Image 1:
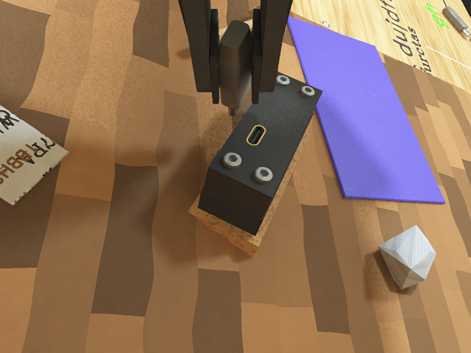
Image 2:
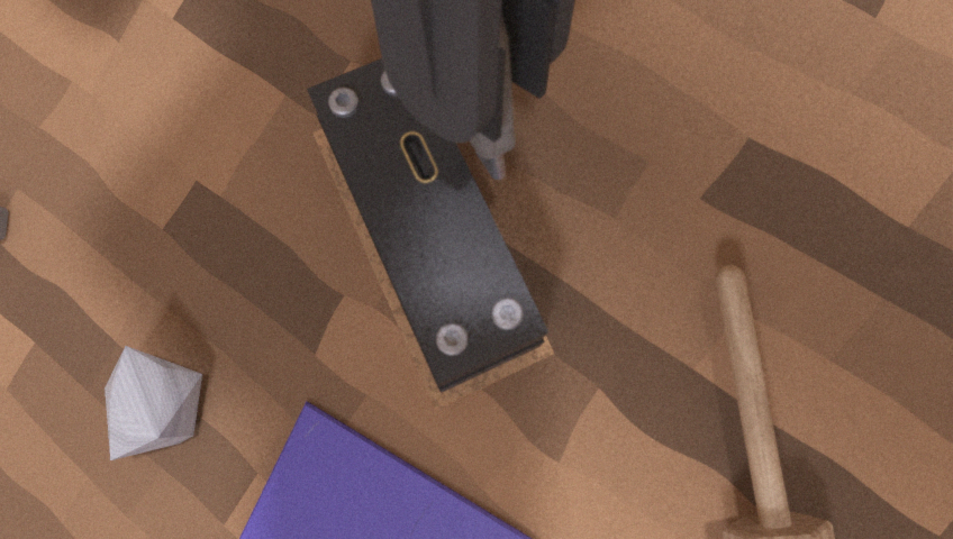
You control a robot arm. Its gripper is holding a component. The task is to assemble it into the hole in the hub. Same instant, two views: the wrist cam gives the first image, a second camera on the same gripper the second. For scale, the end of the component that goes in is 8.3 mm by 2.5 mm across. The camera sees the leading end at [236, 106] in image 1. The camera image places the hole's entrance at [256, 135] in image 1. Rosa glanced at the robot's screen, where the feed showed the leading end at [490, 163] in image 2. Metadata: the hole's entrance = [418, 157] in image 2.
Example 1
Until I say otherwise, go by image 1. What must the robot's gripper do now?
Swing the component's back end 7° to the right and 21° further from the camera, pivoting on its leading end. Move the component 8.9 mm to the right and 8.9 mm nearer to the camera. Then guide it straight in.

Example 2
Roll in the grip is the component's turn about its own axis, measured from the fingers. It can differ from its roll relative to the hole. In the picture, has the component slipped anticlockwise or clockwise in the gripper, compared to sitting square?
clockwise

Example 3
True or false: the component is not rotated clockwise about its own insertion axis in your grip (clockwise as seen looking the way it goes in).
False

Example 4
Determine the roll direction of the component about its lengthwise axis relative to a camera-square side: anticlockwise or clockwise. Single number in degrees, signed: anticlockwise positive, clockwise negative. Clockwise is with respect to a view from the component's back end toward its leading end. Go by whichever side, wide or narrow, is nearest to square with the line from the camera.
-25
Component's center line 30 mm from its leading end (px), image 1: [235, 43]
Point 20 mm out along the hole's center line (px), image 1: [273, 83]
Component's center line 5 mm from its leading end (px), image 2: [488, 143]
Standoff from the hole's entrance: 1.5 mm
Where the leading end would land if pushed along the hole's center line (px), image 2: [490, 167]
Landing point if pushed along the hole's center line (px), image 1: [235, 109]
